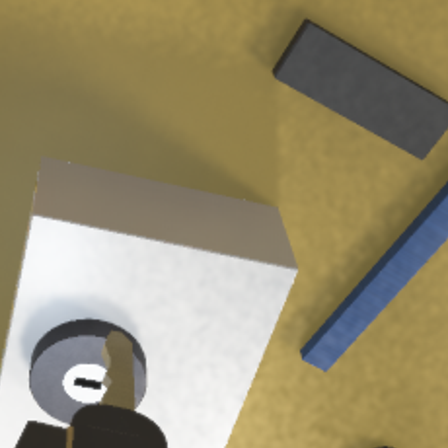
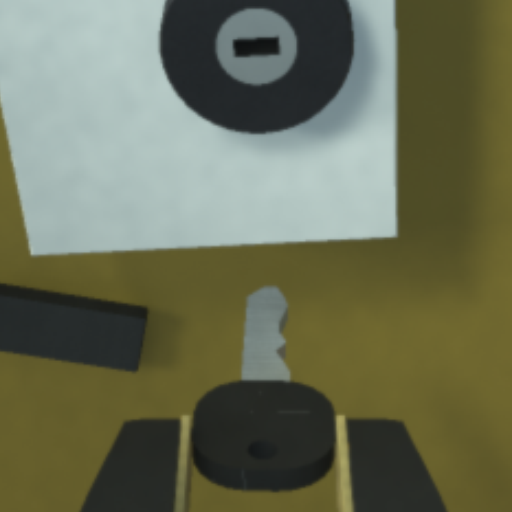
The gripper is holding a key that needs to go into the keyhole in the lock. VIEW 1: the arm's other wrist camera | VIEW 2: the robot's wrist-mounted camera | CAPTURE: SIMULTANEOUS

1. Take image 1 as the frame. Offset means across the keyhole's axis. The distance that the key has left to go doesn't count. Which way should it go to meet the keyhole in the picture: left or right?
Left

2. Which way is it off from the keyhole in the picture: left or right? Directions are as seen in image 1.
Right

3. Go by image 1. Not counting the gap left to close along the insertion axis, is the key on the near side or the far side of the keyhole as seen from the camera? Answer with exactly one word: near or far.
near

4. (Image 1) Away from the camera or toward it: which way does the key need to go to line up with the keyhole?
away

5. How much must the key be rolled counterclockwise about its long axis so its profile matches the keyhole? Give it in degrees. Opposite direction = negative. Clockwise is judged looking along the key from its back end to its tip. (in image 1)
4

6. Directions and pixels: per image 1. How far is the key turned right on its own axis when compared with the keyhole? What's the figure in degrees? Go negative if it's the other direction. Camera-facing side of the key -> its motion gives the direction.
4
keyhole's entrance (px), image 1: [88, 383]
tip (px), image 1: [114, 336]
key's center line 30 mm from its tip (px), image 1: [116, 427]
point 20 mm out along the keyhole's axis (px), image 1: [86, 432]
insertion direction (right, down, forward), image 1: [0.00, -0.59, 0.81]
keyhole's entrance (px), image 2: [256, 46]
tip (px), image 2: [270, 294]
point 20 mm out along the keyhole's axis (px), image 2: [254, 99]
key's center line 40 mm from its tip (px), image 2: [263, 453]
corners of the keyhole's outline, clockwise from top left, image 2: [232, 39], [279, 36], [280, 54], [234, 57]
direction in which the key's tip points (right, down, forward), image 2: [0.03, -0.53, 0.85]
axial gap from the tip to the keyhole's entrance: 2.37 cm
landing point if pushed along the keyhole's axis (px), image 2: [271, 219]
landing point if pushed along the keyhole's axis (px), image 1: [114, 281]
